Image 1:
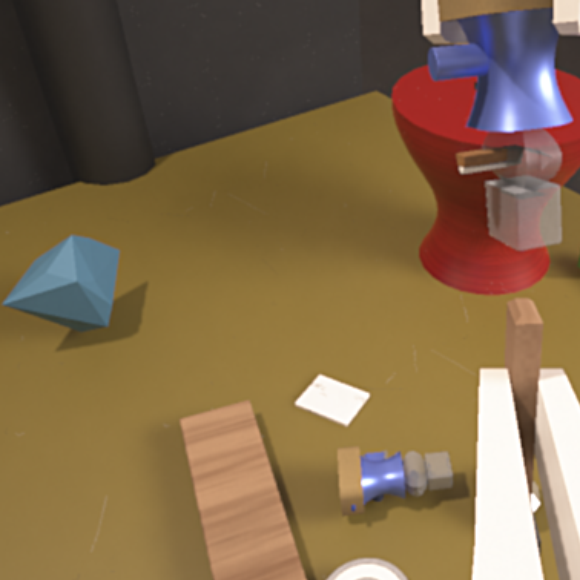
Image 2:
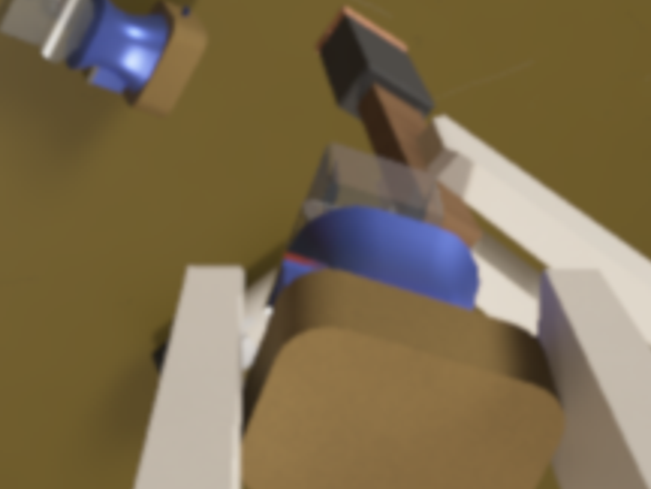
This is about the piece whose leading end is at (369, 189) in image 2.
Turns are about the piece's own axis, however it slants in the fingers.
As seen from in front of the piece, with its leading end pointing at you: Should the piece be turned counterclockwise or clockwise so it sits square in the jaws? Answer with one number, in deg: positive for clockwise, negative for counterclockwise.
18.4
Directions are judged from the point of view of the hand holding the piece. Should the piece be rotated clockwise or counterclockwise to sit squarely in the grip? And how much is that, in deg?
18.4 degrees counterclockwise
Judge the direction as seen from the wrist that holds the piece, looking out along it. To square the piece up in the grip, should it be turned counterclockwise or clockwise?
counterclockwise
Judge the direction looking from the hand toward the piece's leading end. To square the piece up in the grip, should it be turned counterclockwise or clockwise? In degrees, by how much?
18.4 degrees counterclockwise
